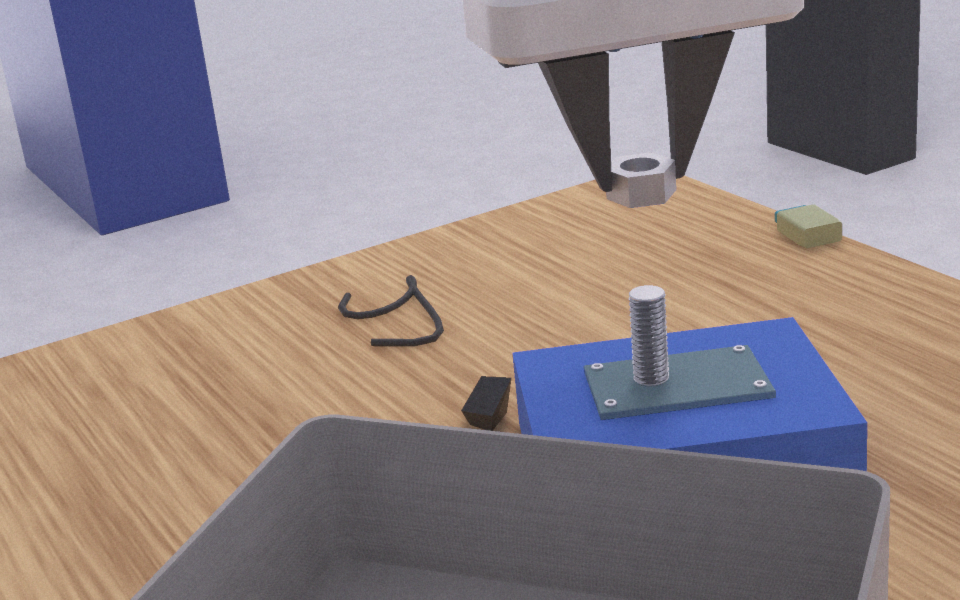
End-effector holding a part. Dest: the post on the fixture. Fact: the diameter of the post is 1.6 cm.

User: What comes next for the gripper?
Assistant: It's lined up and straight, so slide it straight on.
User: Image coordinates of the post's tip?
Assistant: (646, 292)
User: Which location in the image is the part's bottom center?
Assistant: (641, 195)
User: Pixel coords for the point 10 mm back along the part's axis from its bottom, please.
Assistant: (640, 172)
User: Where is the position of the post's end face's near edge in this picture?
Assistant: (647, 299)
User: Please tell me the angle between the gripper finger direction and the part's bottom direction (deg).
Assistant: 1.9
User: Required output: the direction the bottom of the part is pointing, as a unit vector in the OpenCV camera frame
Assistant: [0.10, 0.90, 0.43]
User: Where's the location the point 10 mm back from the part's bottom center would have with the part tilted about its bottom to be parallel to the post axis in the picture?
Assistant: (640, 172)
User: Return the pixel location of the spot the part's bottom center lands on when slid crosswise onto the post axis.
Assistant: (641, 195)
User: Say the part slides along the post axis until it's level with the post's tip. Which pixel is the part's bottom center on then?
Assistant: (646, 292)
